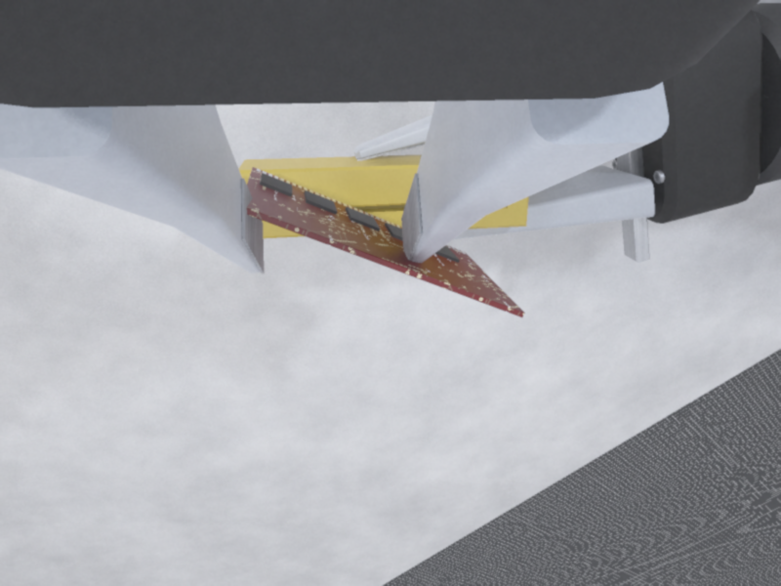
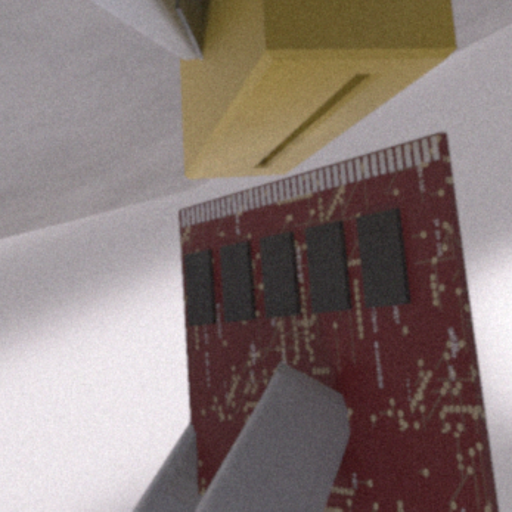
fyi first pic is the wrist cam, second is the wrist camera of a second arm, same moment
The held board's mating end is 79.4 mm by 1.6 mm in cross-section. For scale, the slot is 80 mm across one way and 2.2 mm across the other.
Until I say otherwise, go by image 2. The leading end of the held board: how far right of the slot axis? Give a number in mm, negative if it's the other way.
-3

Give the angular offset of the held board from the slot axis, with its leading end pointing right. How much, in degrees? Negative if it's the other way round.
-1

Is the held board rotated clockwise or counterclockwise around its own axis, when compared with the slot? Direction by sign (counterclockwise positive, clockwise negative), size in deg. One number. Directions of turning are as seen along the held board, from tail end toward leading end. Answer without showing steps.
-25

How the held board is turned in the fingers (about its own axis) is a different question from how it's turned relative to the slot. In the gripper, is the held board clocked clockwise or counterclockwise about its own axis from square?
clockwise

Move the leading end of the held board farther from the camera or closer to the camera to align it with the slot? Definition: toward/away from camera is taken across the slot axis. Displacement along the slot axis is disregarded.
closer

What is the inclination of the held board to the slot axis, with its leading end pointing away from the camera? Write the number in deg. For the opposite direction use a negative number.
1

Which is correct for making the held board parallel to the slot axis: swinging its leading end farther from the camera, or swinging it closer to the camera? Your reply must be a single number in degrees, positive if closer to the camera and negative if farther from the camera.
1
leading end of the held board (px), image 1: [364, 213]
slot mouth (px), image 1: [397, 208]
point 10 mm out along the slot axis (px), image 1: [402, 214]
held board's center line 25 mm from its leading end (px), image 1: [374, 233]
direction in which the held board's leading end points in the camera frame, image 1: [-0.17, -0.36, 0.92]
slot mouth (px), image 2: [301, 132]
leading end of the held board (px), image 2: [289, 177]
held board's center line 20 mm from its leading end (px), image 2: [299, 288]
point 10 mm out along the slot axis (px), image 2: [305, 190]
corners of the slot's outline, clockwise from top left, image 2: [256, 167], [357, 77], [373, 77], [267, 166]
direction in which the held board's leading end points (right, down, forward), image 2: [-0.11, -0.96, 0.26]
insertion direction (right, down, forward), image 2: [-0.09, -0.97, 0.24]
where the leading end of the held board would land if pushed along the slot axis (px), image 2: [287, 145]
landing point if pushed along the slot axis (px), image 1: [362, 210]

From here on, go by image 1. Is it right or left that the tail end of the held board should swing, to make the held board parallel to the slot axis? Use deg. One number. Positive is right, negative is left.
-1

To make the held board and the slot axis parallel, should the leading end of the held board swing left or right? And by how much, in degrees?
1 deg right
